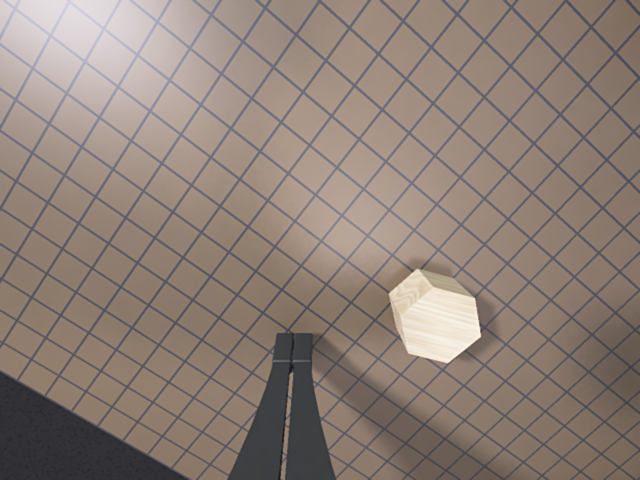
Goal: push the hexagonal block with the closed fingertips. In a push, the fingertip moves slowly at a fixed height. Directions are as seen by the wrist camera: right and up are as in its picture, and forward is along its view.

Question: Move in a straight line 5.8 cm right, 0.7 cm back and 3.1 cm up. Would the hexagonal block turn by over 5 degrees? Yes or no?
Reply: Yes
